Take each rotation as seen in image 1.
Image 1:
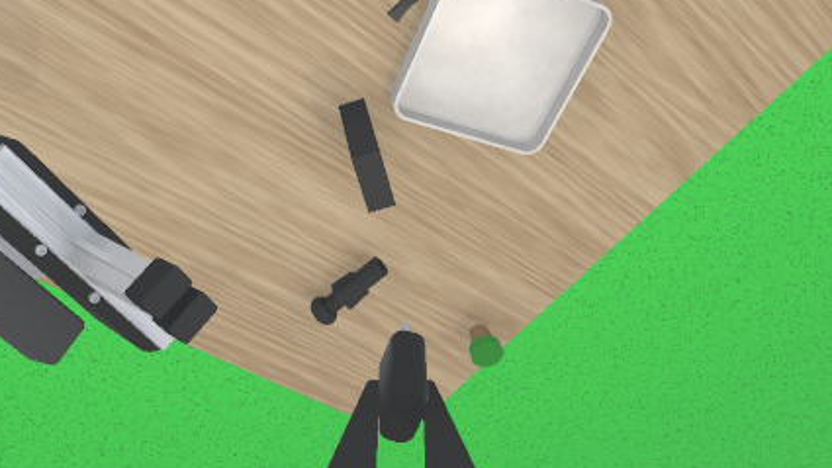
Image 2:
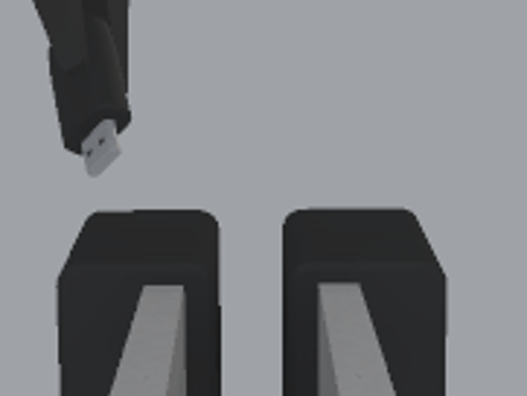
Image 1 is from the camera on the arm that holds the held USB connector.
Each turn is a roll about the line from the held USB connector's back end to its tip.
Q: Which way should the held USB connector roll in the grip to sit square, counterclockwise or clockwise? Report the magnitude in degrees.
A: counterclockwise, 19 degrees

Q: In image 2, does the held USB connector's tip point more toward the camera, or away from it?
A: toward
